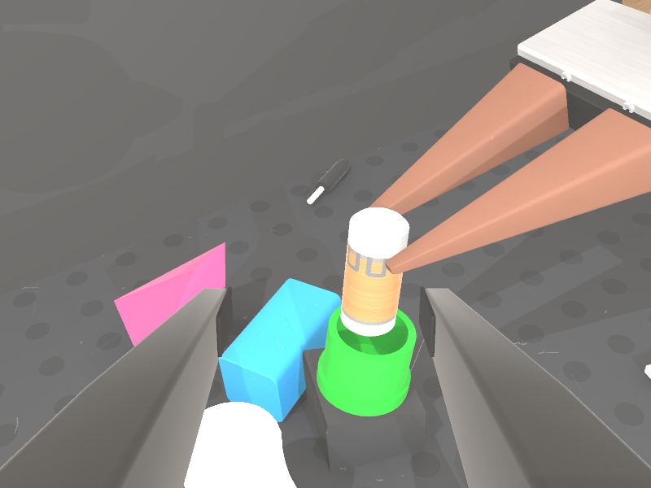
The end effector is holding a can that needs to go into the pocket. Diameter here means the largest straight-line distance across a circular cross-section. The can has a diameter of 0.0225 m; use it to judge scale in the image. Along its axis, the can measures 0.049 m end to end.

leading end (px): [367, 321]
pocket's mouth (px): [372, 328]
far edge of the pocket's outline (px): [376, 305]
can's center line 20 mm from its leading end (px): [372, 282]
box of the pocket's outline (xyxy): [336, 304, 408, 355]
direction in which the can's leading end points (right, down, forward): [-0.06, 0.84, 0.54]
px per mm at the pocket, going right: 2.4
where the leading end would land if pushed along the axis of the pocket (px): [365, 334]
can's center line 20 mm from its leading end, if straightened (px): [374, 284]
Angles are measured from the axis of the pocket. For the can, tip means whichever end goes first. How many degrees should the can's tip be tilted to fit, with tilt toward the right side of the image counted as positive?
-2.9°
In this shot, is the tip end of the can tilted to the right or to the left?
It's tilted to the right.
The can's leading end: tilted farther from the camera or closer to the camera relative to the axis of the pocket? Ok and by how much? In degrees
2.6 deg closer
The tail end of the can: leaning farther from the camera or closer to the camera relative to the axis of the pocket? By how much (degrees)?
2.6 deg farther
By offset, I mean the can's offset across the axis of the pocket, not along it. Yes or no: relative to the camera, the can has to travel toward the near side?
No
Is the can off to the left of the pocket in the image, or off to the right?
It's off to the left.
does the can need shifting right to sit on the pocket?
yes
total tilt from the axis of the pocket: 3.9 deg
